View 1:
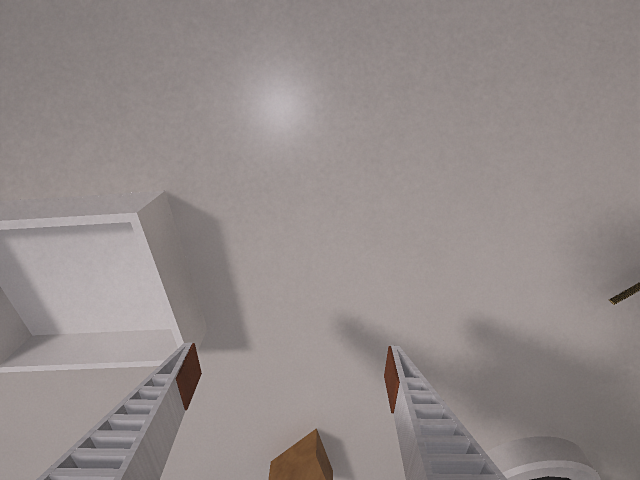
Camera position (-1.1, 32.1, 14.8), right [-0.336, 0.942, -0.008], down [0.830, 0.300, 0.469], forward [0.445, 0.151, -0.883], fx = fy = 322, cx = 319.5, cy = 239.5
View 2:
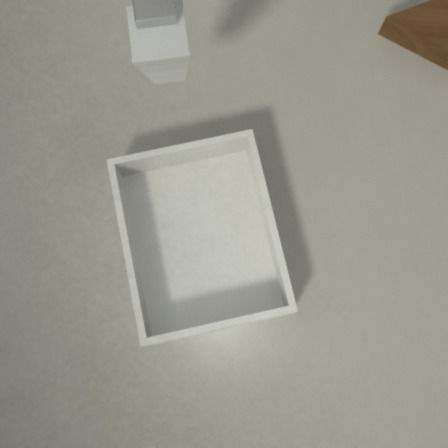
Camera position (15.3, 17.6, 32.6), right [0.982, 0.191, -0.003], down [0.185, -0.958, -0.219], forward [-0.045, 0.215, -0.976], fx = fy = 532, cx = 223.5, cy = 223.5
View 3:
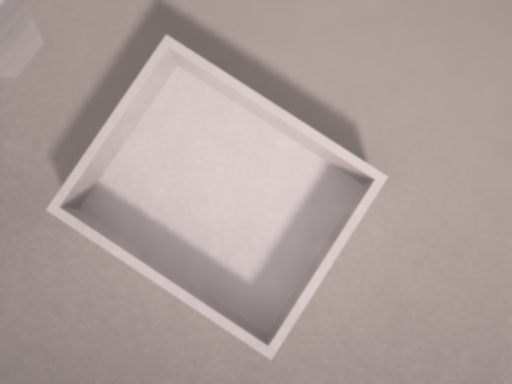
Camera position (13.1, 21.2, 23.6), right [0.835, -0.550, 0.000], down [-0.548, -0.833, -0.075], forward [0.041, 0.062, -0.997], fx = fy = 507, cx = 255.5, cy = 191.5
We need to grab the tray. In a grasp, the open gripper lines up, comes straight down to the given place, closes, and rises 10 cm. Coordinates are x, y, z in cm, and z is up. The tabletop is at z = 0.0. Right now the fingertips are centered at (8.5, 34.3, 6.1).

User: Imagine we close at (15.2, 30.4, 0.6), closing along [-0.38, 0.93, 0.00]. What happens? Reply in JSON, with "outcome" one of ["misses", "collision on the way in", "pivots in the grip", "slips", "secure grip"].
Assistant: {"outcome": "collision on the way in"}
